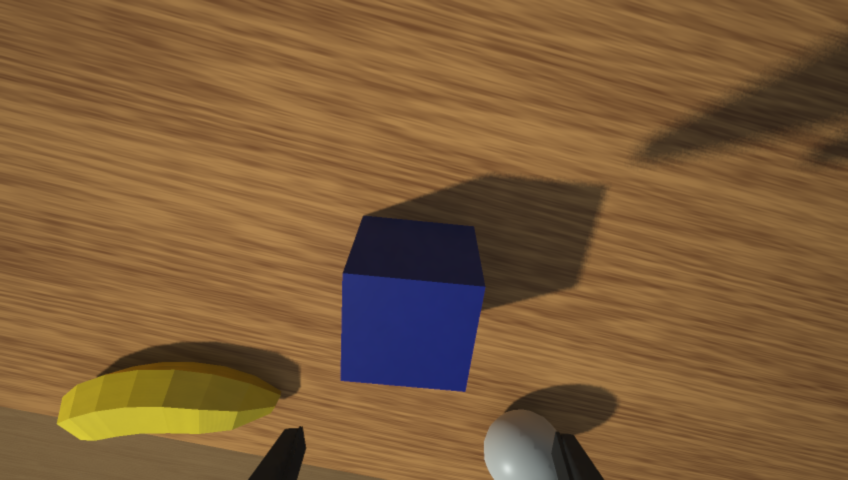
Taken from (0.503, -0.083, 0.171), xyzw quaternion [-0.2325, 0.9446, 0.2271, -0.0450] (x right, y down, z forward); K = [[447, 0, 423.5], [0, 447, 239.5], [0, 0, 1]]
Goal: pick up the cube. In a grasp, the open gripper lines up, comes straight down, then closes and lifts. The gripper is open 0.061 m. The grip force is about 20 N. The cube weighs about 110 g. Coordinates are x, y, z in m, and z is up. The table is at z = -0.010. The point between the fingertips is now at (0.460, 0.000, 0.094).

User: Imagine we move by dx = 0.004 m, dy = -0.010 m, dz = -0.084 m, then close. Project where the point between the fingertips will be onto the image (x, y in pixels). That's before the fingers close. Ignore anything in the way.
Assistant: (433, 244)

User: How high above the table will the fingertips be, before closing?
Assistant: 0.020 m

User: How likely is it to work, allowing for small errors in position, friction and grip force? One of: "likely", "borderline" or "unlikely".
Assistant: borderline

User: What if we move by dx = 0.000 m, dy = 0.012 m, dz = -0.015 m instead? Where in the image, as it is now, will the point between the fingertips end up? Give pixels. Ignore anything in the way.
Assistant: (410, 418)

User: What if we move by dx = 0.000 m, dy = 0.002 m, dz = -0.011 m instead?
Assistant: (425, 409)
